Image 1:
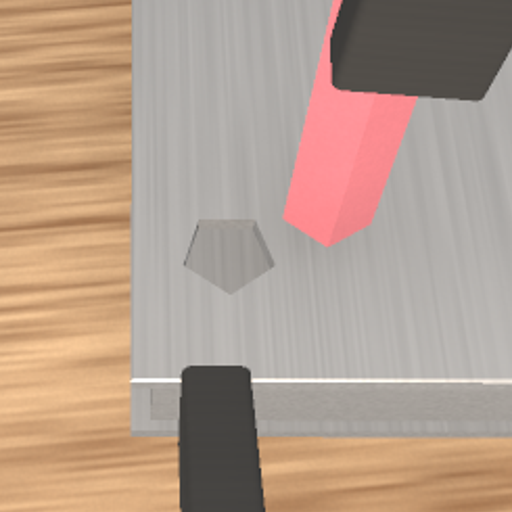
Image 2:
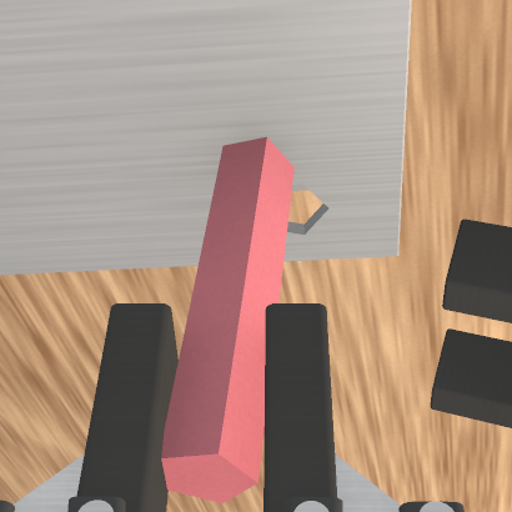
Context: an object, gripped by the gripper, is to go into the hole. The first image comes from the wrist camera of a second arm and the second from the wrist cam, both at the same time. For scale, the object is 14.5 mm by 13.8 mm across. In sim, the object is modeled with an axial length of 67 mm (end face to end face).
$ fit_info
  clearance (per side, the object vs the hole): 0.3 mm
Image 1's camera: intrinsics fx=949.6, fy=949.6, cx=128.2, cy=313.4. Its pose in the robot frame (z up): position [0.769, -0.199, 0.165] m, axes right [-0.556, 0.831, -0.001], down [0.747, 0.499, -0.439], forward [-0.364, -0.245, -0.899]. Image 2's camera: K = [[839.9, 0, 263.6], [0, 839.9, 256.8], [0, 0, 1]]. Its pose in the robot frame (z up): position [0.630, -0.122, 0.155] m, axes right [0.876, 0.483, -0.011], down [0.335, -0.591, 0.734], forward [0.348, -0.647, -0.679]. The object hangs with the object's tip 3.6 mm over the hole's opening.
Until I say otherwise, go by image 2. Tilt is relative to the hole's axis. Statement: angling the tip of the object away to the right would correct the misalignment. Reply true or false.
false
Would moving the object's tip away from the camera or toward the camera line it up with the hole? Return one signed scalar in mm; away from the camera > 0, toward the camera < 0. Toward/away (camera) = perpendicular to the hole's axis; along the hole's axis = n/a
16
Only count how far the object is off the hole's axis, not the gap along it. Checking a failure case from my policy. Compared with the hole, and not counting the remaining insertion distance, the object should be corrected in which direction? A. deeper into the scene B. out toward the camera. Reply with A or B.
A
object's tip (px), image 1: (326, 210)
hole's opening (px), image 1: (228, 252)
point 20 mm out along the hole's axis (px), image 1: (241, 185)
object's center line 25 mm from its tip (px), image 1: (357, 104)
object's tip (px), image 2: (255, 165)
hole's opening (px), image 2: (291, 210)
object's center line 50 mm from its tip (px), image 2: (220, 377)
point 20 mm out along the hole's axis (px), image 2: (292, 281)
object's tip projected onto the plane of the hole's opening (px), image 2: (255, 153)
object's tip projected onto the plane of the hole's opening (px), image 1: (322, 221)
